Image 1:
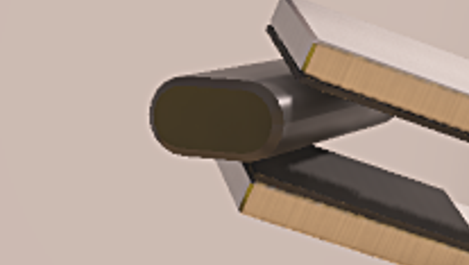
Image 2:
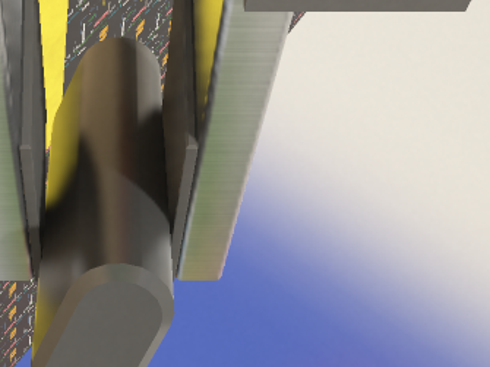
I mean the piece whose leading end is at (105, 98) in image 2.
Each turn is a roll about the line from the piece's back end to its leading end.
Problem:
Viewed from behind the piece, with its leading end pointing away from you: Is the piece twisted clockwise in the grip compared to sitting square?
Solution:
Yes

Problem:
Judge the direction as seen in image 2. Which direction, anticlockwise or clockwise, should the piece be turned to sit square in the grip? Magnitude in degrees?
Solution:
Anticlockwise, 23°
